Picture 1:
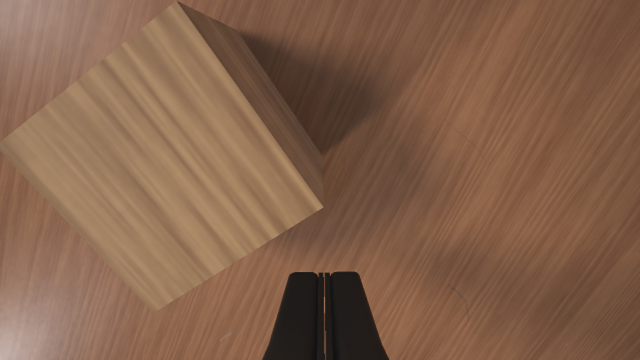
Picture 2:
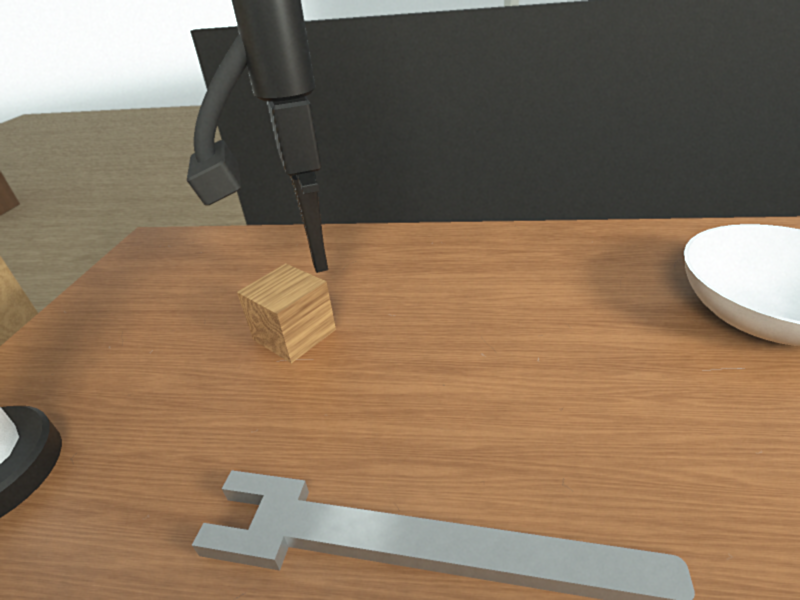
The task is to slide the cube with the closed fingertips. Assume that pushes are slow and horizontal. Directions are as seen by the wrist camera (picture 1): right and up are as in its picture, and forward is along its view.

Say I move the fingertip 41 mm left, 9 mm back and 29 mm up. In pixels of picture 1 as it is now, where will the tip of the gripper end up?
(160, 184)

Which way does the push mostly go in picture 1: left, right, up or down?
left

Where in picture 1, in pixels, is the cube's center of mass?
(200, 152)

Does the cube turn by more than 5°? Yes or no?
Yes

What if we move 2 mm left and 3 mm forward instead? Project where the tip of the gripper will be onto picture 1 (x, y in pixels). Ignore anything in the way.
(317, 287)

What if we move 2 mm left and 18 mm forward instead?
(316, 272)

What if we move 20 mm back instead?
(325, 316)
